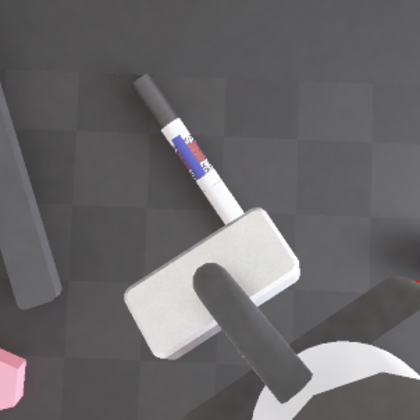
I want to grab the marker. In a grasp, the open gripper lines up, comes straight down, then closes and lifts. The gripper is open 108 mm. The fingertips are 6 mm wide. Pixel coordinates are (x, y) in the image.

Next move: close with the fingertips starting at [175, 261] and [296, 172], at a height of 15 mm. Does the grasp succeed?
No
